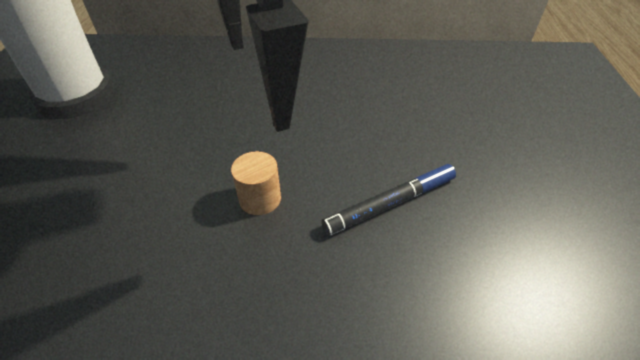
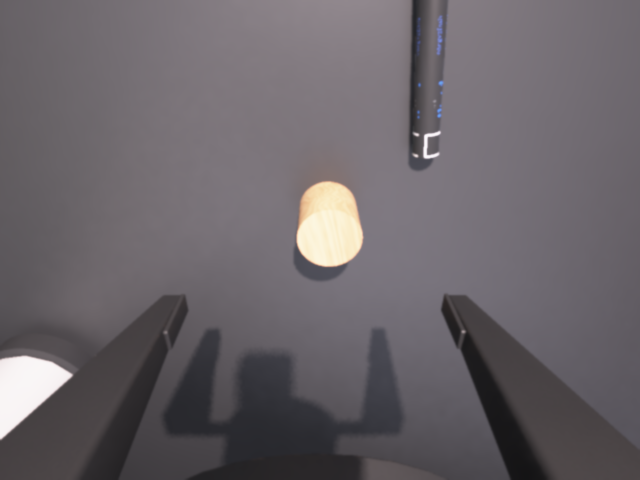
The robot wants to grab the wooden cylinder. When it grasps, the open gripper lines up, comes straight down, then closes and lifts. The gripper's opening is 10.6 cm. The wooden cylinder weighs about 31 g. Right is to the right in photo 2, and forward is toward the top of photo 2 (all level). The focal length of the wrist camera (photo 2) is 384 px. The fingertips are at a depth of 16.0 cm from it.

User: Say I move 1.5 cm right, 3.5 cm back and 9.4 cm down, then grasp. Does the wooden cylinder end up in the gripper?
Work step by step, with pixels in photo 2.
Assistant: Open fingertips: (259, 251) and (417, 252)
Their height above the table: 2.6 cm
Way in: clear.
The fingers overlap it by 1.7 cm from their tips.
They meet a corner or a slope.
That's too steep for friction to hold.
Answer: No

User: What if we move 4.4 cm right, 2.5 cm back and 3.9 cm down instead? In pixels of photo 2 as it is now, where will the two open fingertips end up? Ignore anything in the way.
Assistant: (299, 290) and (496, 290)

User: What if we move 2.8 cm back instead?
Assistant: (198, 350) and (432, 349)

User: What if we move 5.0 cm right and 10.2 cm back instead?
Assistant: (310, 446) and (502, 444)

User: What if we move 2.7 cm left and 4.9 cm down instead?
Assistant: (162, 241) and (364, 242)
